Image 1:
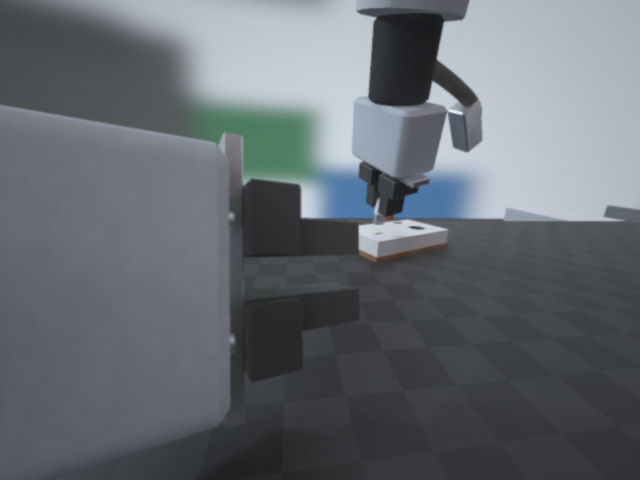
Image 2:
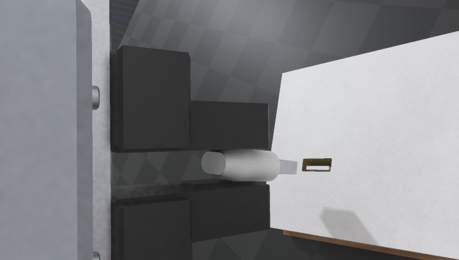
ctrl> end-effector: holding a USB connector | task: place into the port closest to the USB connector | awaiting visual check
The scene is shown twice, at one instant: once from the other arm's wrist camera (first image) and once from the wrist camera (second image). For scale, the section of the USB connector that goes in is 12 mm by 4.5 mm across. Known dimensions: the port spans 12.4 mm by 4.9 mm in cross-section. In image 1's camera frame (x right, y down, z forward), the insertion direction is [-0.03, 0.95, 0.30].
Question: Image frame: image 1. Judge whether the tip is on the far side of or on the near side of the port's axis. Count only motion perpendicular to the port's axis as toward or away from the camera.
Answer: Near side

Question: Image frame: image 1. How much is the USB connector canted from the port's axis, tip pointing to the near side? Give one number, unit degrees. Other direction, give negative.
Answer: -7

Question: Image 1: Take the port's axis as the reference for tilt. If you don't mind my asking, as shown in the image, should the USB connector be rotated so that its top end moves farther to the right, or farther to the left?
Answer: Its top end should move 10° farther to the left.

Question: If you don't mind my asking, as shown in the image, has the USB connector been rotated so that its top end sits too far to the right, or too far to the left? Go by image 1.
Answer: Its top end sits 10° too far to the right.

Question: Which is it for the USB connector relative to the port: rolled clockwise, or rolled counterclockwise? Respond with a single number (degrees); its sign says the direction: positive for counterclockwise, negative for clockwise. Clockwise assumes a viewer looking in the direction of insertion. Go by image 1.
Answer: -5

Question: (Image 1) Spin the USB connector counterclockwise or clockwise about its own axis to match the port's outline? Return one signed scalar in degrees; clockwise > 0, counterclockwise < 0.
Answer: -5
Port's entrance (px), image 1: (378, 233)
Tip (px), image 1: (378, 224)
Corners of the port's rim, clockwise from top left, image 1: (373, 233), (381, 232), (384, 233), (375, 234)
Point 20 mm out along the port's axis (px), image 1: (380, 216)
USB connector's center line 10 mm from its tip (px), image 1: (380, 215)
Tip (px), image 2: (283, 166)
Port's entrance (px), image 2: (316, 164)
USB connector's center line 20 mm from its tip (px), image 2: (244, 164)
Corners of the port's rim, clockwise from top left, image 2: (303, 158), (332, 158), (330, 171), (301, 171)
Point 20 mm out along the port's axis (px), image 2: (282, 151)
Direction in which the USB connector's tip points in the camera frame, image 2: [0.71, 0.10, 0.70]
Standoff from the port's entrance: 12.0 mm
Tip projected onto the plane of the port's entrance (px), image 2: (303, 173)
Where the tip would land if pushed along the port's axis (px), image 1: (377, 234)
